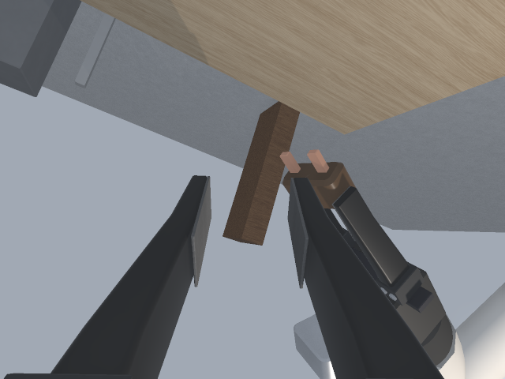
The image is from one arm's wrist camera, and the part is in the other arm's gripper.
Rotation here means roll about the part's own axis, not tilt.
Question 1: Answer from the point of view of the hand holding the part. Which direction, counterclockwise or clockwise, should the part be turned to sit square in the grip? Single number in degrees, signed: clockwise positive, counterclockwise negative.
-19
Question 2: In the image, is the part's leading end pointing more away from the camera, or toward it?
Toward
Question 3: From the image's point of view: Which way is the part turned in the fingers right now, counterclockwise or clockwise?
Counterclockwise
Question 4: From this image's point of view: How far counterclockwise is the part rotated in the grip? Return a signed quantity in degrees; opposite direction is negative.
19
